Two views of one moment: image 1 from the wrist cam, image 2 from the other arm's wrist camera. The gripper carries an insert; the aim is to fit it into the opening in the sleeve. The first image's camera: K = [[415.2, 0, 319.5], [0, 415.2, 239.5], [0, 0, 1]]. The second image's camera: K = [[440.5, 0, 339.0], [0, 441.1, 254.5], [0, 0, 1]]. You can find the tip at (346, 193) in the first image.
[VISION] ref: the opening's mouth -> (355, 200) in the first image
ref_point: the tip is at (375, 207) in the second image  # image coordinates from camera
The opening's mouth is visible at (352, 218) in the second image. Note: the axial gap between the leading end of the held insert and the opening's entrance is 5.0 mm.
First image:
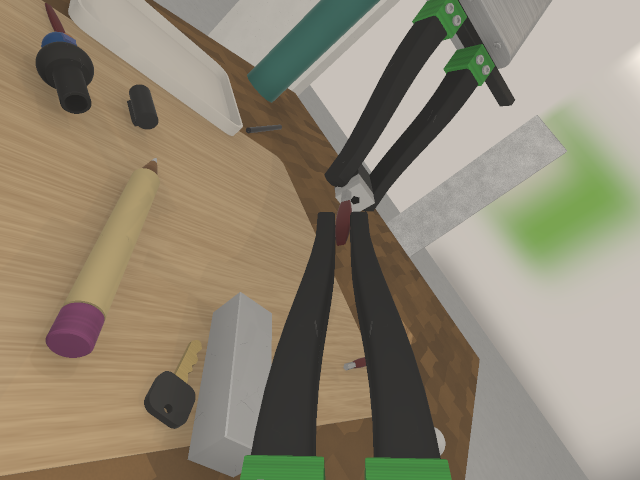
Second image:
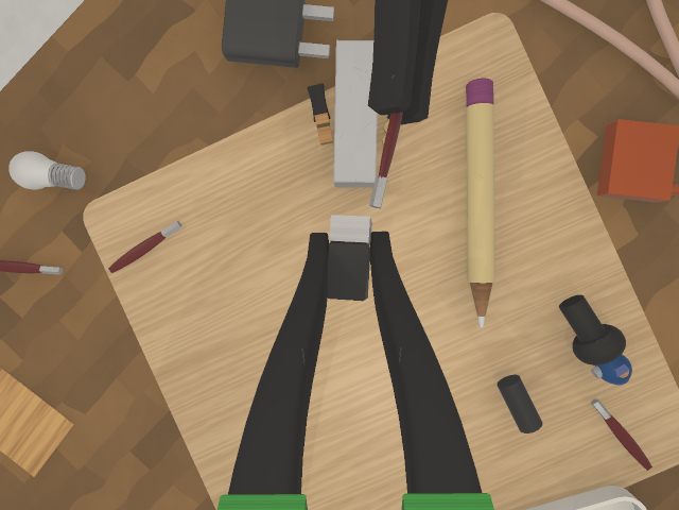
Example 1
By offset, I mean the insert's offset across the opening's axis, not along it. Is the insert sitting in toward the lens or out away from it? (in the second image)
in
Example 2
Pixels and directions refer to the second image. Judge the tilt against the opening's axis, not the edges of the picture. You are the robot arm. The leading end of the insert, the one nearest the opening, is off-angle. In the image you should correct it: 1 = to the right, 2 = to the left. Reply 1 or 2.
1
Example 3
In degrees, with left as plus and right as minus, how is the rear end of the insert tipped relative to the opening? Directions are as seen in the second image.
-10°
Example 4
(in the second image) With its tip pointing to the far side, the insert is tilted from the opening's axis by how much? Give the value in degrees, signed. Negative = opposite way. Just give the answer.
1
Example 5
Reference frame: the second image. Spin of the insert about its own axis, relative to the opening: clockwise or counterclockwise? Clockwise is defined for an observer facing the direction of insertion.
clockwise
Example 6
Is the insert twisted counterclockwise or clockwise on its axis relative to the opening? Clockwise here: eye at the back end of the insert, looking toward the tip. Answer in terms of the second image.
clockwise
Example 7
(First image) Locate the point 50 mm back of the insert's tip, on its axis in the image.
(341, 241)
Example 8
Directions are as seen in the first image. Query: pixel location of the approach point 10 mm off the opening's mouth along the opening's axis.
(356, 210)
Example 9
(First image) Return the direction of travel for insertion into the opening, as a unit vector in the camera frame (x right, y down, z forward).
[0.01, -0.61, 0.79]
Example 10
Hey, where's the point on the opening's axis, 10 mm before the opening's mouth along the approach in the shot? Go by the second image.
(353, 193)
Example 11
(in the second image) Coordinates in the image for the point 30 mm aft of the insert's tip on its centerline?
(392, 133)
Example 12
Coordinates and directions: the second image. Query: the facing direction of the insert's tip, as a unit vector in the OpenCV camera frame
[-0.23, 0.97, -0.03]
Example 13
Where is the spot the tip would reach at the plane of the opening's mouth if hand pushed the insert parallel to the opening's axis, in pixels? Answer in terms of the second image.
(374, 219)
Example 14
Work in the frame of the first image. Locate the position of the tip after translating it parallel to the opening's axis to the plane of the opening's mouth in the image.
(346, 188)
